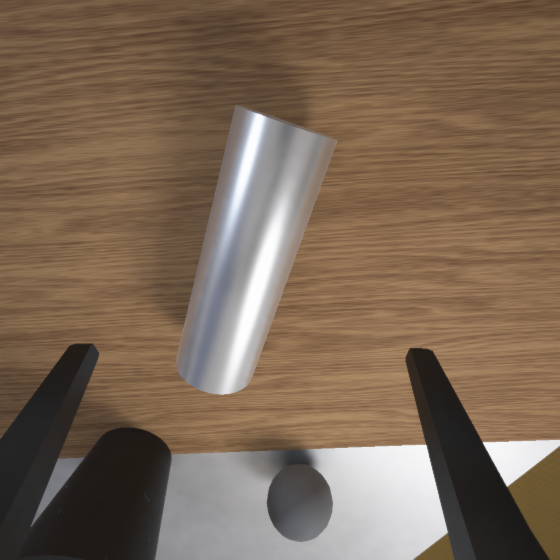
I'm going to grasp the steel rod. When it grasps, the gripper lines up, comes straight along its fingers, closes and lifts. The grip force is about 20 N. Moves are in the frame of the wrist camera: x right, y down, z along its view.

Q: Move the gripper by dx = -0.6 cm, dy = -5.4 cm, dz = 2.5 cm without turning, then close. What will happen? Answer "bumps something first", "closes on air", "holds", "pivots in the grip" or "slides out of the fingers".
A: slides out of the fingers

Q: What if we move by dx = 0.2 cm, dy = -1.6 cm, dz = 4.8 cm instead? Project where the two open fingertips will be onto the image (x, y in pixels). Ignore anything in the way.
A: (155, 294) and (374, 296)
